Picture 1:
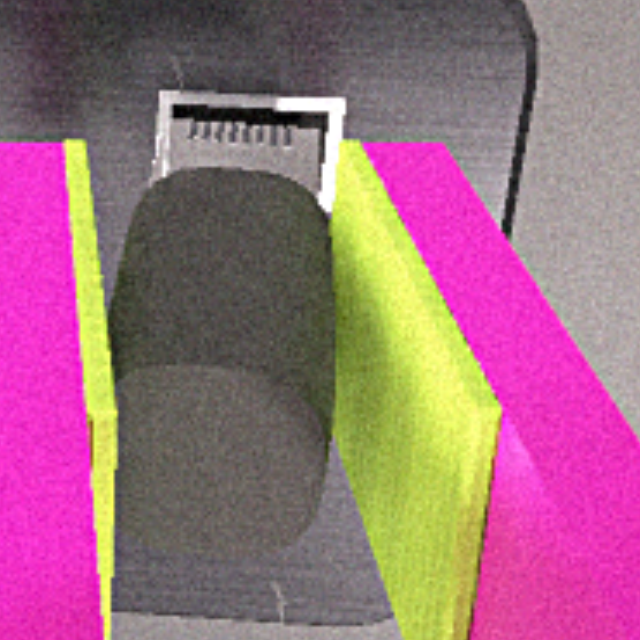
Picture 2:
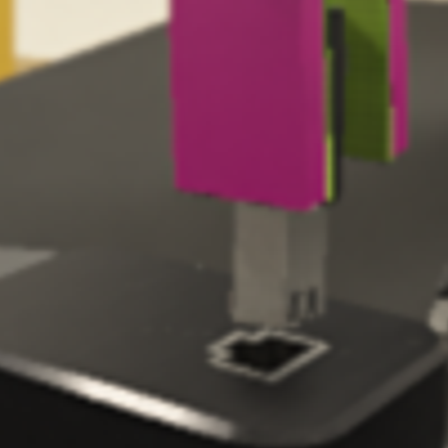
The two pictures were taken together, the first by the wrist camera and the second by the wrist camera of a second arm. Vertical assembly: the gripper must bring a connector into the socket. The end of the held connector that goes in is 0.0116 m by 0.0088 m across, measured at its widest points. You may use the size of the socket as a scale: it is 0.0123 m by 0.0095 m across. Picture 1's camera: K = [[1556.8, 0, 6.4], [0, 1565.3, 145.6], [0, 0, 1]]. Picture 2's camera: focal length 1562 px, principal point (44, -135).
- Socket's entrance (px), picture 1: (246, 150)
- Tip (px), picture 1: (239, 162)
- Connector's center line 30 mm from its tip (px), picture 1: (216, 371)
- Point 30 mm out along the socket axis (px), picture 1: (286, 334)
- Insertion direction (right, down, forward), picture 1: [0.06, -0.37, 0.93]
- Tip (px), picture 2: (279, 318)
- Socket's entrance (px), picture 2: (269, 354)
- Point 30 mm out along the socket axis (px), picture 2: (273, 118)
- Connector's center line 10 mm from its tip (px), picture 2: (282, 238)
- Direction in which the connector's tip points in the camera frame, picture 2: [-0.05, 1.00, -0.05]
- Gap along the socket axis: 4.4 mm
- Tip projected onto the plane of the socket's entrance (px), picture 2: (278, 353)
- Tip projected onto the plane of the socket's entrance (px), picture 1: (235, 141)
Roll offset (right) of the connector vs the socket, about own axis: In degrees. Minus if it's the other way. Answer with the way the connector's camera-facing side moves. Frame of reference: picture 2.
1.9
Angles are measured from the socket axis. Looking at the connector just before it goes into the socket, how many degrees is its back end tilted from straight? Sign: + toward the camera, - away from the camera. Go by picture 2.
-7.1°
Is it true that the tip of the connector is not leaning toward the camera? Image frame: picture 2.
No
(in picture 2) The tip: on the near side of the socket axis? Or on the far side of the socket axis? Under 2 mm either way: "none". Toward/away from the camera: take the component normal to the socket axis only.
none
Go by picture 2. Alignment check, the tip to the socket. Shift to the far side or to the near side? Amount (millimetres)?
Near side, 0.5 mm
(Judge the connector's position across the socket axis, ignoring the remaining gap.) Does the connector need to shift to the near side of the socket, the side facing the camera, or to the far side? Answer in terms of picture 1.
far
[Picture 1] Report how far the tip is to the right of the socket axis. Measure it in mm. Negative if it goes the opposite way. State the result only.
-0.7
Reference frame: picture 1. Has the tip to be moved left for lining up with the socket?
No
